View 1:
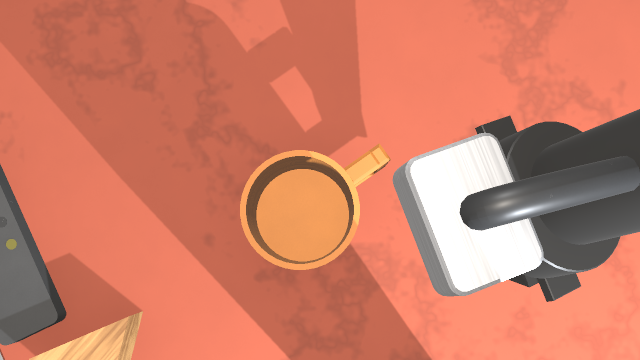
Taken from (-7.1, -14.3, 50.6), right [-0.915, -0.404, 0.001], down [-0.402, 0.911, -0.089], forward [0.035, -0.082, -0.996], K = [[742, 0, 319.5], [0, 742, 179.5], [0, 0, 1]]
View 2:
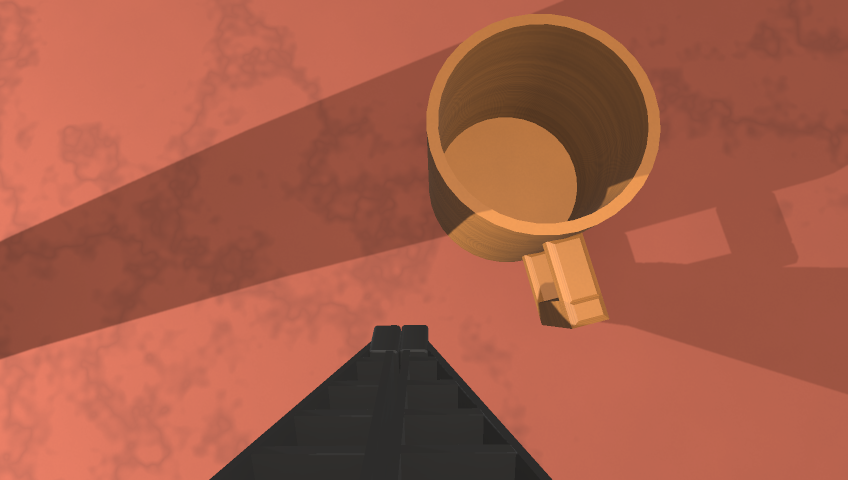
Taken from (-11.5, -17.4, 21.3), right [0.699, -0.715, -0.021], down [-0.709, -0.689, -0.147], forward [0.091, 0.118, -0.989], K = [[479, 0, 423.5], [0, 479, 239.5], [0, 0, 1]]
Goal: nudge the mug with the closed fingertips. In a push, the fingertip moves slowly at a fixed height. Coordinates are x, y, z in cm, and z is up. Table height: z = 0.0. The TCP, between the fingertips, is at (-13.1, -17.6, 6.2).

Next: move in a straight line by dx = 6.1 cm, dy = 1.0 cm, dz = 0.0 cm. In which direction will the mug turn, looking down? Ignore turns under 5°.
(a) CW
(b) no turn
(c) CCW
b

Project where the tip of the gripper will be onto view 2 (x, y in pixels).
(513, 191)

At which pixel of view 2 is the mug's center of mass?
(522, 179)

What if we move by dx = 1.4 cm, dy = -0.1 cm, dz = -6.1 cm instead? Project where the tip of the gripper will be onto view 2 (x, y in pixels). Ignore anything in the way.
(436, 319)

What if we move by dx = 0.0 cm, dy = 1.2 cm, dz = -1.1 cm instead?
(379, 325)

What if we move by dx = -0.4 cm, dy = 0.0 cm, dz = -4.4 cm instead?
(402, 351)

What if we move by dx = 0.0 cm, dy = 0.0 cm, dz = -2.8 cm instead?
(407, 346)

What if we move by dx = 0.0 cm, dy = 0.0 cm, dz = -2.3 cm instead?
(406, 347)

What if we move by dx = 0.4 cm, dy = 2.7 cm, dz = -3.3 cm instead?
(364, 289)

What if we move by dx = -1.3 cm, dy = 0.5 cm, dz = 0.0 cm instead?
(360, 374)
